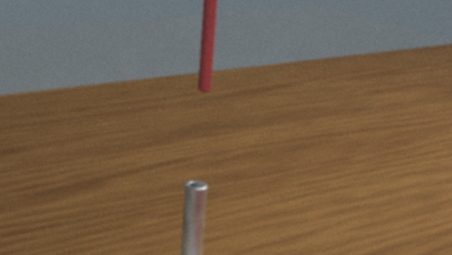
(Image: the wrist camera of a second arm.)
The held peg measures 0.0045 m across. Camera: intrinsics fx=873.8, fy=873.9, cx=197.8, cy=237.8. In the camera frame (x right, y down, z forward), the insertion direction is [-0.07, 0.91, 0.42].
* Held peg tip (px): (204, 90)
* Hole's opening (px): (196, 184)
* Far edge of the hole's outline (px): (196, 181)
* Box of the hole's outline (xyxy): [189, 181, 203, 187]
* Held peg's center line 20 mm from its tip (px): (208, 32)
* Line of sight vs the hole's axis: 69°
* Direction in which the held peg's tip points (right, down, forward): [-0.06, 0.91, 0.41]
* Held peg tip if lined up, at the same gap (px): (202, 90)
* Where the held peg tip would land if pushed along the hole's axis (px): (197, 185)
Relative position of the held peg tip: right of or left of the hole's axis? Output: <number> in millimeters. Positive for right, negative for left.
0.5
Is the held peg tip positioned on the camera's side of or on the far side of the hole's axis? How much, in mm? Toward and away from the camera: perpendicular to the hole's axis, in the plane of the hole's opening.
0.4 mm to the camera's side
